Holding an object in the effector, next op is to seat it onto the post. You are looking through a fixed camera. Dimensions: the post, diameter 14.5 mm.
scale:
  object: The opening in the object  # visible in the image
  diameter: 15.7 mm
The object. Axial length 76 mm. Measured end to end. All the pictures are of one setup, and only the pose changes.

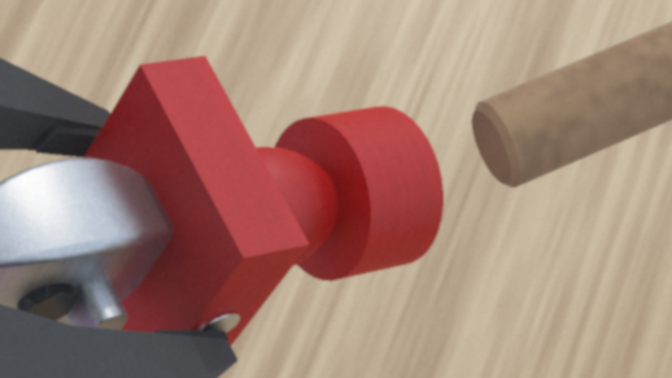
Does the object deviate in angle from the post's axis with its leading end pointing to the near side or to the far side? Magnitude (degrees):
far side, 24°
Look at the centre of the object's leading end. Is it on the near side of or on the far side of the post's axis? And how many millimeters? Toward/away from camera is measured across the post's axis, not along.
far side, 2.5 mm

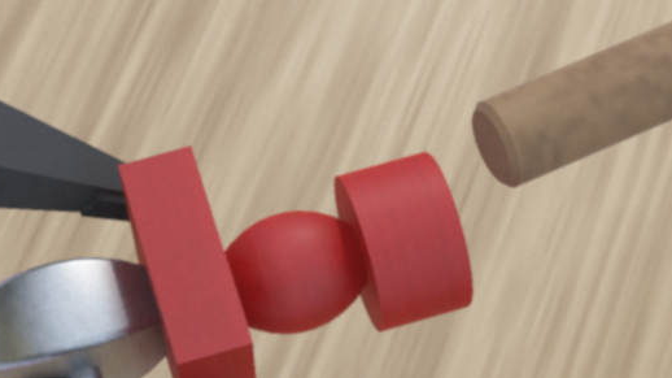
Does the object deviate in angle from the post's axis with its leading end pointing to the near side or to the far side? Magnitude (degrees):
near side, 7°
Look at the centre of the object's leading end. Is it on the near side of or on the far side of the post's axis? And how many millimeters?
near side, 0.1 mm

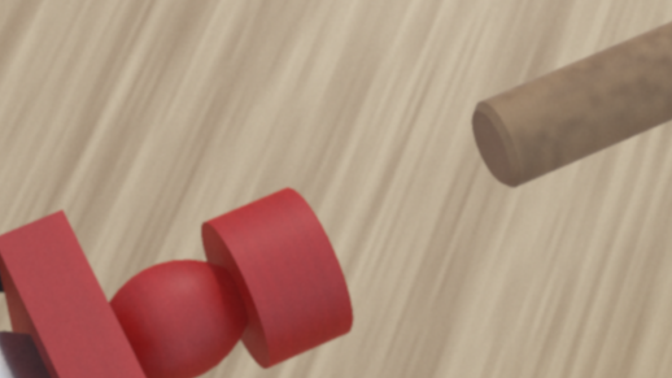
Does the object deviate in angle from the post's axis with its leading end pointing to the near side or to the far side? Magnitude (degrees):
0°
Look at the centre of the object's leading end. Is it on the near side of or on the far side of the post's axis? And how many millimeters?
far side, 10.7 mm

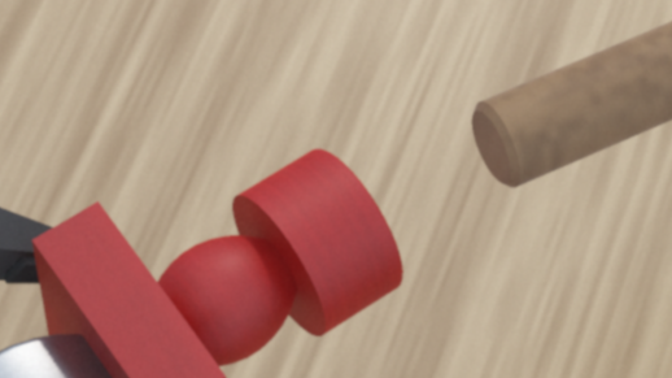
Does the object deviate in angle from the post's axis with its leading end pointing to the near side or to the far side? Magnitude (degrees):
far side, 3°
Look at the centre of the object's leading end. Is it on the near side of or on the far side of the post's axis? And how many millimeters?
far side, 1.1 mm

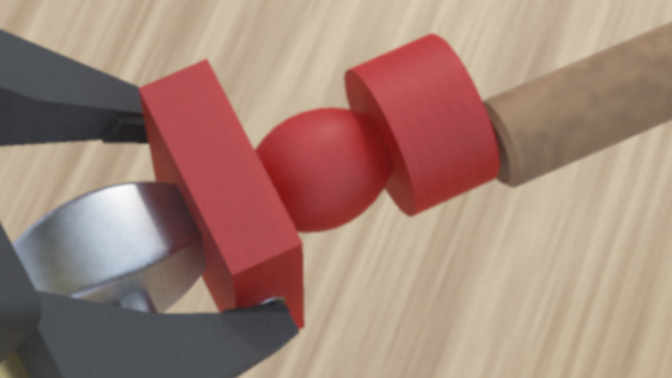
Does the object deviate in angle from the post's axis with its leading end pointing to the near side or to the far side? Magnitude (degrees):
near side, 4°
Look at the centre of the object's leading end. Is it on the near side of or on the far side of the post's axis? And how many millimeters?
far side, 1.7 mm

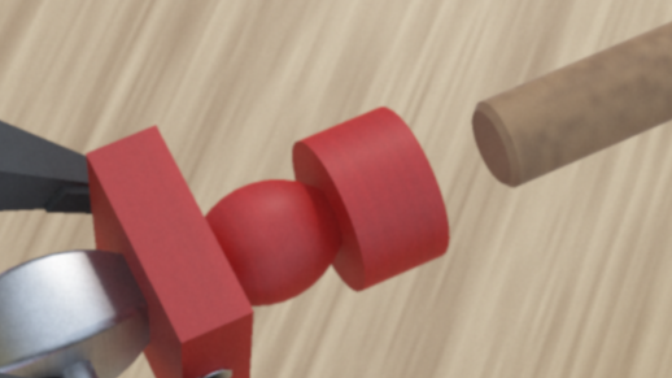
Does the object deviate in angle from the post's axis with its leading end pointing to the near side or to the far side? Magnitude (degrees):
0°
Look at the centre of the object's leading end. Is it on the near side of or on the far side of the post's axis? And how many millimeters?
0.0 mm
